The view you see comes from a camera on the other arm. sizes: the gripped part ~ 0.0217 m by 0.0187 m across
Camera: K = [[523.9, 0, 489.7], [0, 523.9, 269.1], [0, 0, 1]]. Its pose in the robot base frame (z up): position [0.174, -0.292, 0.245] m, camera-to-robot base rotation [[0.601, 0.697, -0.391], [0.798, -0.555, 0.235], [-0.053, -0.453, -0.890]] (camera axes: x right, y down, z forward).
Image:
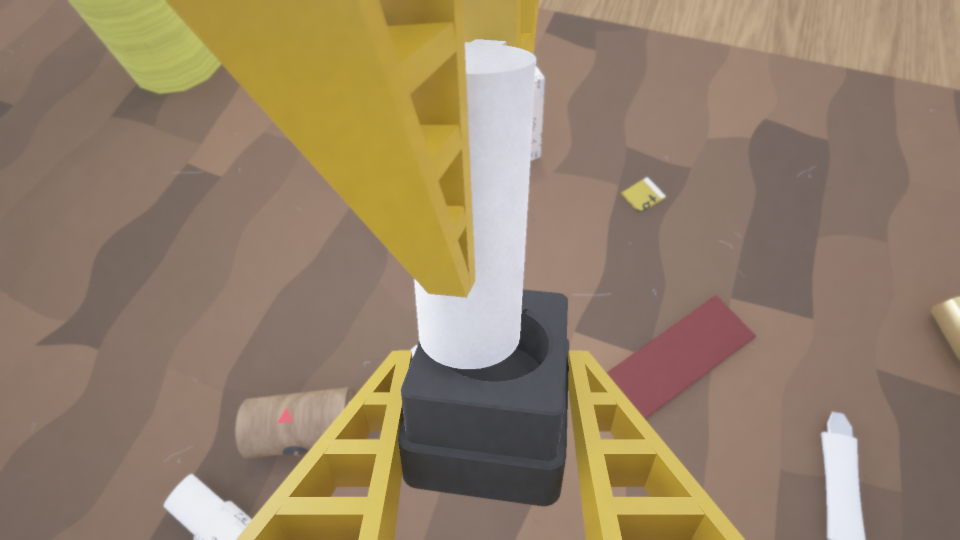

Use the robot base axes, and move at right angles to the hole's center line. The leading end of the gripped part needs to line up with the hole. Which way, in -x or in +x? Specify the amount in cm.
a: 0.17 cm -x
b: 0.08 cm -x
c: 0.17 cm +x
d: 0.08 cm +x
c
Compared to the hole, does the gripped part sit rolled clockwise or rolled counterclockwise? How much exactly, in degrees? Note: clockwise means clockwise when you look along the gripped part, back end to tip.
8.2° clockwise
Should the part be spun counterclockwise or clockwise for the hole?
Counterclockwise
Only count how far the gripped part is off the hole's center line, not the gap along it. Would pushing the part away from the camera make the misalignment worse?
No
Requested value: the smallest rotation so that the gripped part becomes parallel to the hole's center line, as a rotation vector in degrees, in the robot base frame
[0, 0, 0]
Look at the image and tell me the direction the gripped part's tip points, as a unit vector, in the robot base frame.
[0.35, -0.34, -0.87]
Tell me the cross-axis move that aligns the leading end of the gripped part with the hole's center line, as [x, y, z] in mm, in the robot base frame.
[1.7, 4.2, -1.0]
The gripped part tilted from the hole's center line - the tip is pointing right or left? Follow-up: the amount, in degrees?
0.2° right
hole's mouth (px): x=493, y=337
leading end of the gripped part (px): x=469, y=333
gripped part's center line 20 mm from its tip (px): x=468, y=241
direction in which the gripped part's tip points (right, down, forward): [-0.01, 0.83, 0.56]
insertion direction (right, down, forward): [-0.02, 0.83, 0.56]
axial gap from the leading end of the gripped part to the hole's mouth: 0.22 cm
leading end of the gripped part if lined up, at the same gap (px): x=493, y=328
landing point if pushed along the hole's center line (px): x=469, y=342
